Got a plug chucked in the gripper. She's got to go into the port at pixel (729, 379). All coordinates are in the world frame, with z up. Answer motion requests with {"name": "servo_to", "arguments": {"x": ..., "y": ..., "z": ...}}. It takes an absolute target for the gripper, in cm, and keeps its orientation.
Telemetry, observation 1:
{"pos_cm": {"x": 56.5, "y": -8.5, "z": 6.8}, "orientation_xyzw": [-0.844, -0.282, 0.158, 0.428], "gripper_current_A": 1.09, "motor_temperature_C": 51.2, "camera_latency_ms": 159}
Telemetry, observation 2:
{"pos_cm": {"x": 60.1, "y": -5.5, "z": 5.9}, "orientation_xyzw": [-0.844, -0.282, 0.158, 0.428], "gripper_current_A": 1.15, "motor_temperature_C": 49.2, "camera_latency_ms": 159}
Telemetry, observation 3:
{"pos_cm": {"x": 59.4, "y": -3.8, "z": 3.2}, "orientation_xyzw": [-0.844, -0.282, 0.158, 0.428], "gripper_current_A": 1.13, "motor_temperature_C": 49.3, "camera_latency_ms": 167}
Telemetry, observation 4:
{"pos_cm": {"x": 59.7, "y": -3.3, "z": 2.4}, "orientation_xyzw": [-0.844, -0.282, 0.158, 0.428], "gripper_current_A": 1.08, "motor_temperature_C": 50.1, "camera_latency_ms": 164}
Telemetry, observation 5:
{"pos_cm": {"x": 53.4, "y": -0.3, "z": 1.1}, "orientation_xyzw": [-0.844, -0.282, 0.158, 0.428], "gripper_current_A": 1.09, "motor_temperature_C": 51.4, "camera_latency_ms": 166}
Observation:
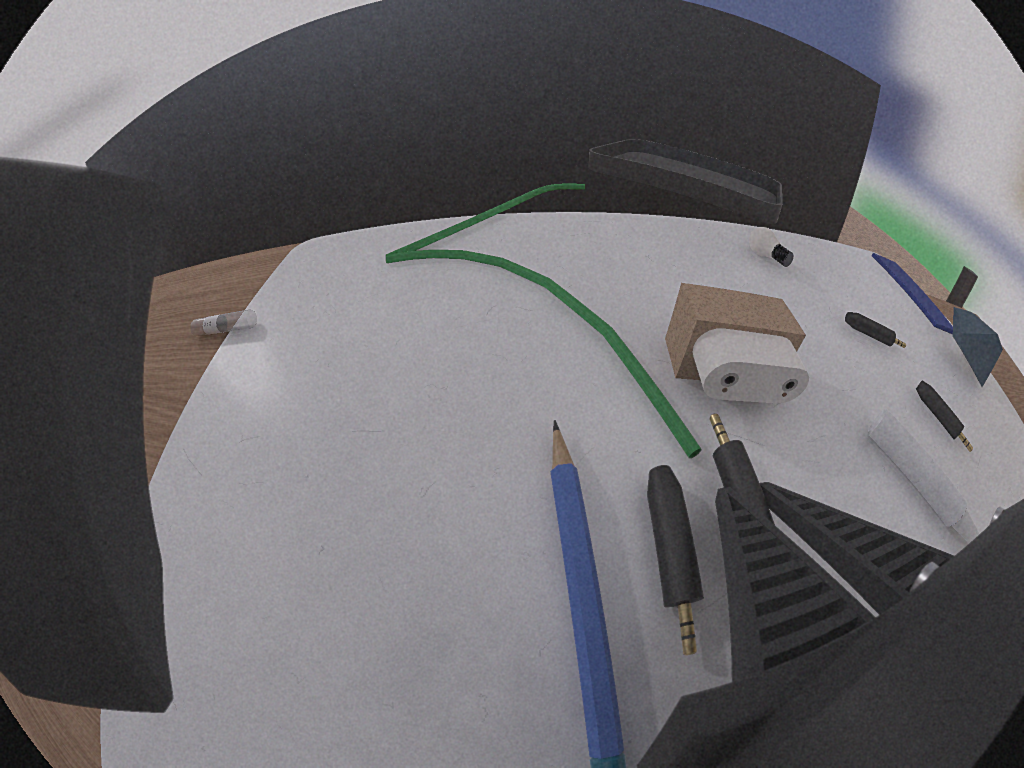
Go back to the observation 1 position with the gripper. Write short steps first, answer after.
Now at {"x": 53.4, "y": -0.3, "z": 1.1}
Move by {"x": 3.1, "y": -8.2, "z": 5.7}
x: 53.4 + 3.1 = 56.5
y: -0.3 - 8.2 = -8.5
z: 1.1 + 5.7 = 6.8
=> {"name": "servo_to", "arguments": {"x": 56.5, "y": -8.5, "z": 6.8}}
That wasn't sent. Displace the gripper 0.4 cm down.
{"name": "servo_to", "arguments": {"x": 53.4, "y": -0.3, "z": 0.7}}
